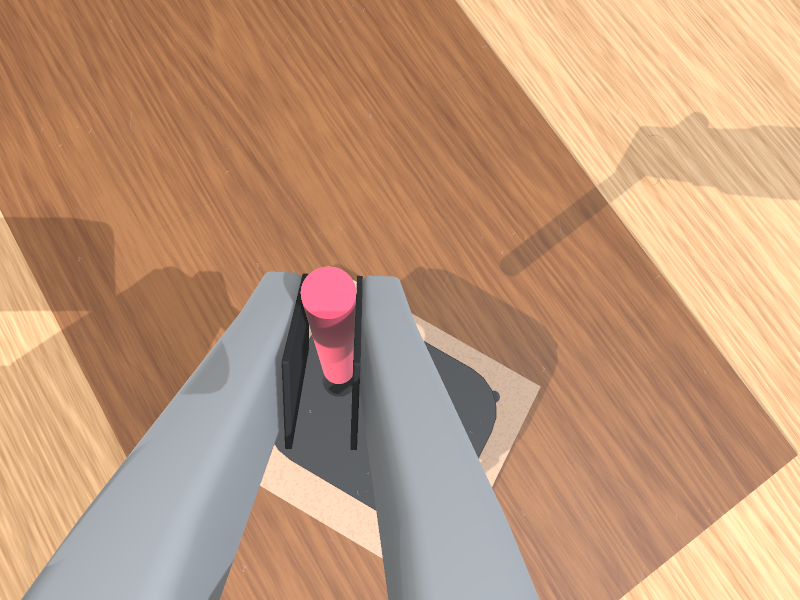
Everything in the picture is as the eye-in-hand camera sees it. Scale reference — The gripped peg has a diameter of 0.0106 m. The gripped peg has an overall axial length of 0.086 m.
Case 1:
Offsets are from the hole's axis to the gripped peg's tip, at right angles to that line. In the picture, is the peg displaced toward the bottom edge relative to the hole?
Yes
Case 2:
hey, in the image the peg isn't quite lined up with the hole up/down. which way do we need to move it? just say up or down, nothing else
up
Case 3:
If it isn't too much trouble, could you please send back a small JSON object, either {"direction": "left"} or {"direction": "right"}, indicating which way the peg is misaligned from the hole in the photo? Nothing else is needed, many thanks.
{"direction": "right"}
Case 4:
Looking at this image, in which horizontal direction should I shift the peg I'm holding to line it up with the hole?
To the left.
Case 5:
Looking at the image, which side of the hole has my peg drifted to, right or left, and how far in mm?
Right, 0.8 mm
